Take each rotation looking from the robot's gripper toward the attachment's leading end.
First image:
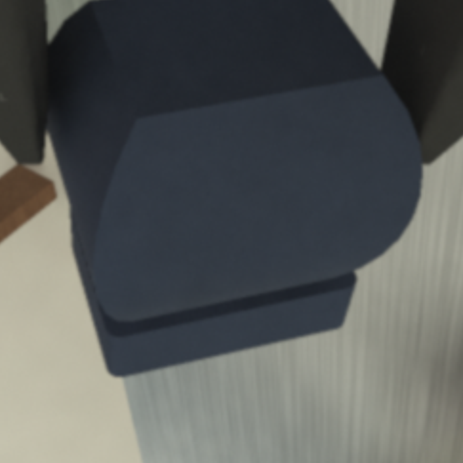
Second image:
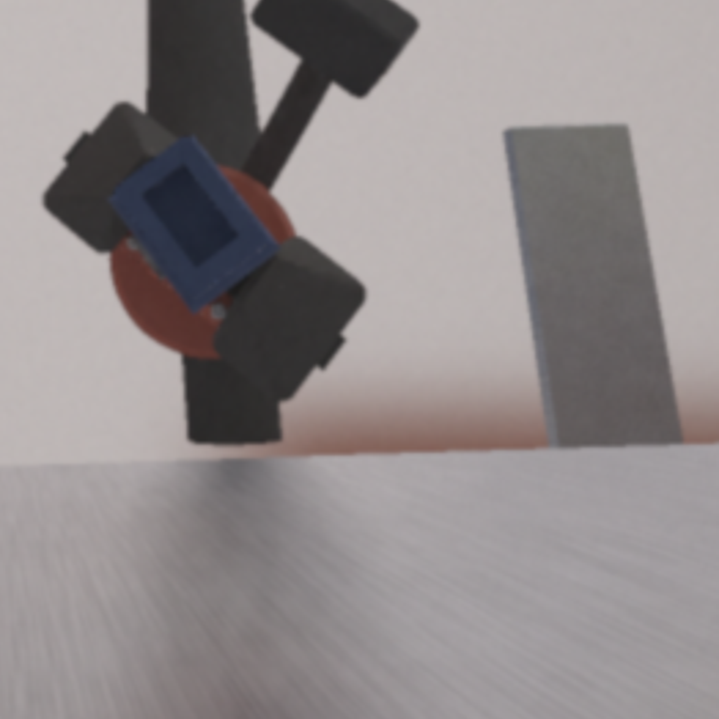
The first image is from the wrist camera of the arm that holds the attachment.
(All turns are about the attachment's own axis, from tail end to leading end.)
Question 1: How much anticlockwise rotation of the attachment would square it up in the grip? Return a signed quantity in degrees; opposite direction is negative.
-14
